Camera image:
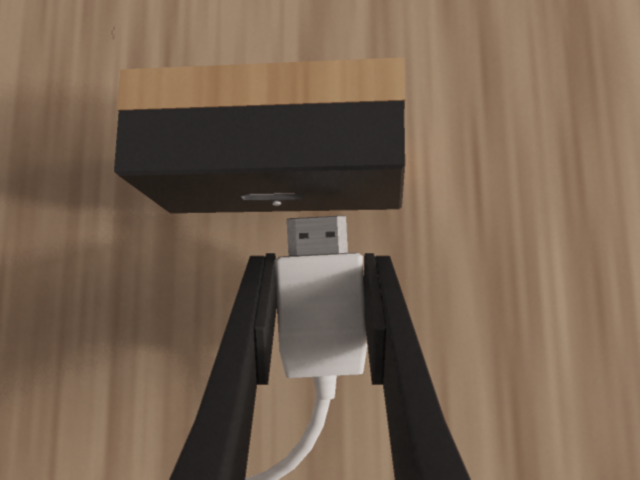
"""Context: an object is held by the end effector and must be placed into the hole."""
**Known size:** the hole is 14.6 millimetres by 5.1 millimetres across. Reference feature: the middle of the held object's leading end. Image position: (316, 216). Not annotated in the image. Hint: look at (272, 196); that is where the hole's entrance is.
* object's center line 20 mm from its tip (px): (320, 301)
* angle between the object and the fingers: 65°
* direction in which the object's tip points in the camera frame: [-0.05, -1.00, -0.02]
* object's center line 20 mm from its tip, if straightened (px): (315, 301)
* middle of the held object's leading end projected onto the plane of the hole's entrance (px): (316, 200)
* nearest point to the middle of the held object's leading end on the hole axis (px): (272, 213)

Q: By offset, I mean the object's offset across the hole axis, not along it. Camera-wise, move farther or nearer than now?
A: Nearer

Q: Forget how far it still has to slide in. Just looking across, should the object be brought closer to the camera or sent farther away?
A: closer

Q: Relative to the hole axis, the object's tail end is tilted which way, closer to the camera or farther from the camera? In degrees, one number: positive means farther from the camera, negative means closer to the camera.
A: 13

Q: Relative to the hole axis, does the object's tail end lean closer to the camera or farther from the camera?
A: farther
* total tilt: 13°
